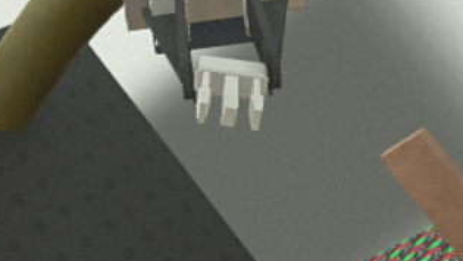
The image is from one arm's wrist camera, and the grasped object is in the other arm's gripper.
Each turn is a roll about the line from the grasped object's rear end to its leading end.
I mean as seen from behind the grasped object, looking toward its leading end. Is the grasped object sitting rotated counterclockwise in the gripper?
yes
